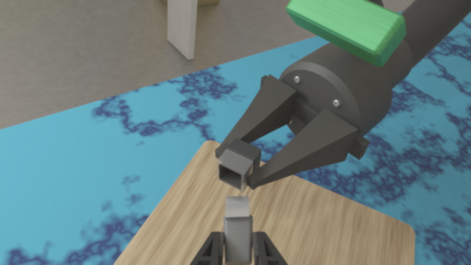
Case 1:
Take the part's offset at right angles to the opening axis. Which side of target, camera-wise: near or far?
Far.

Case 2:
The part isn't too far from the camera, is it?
Yes, it is.

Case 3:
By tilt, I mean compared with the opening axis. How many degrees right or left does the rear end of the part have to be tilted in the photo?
30° left.

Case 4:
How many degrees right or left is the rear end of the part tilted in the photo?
30° right.

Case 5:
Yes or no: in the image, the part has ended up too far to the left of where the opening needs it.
No

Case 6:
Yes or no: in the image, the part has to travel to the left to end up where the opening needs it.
Yes
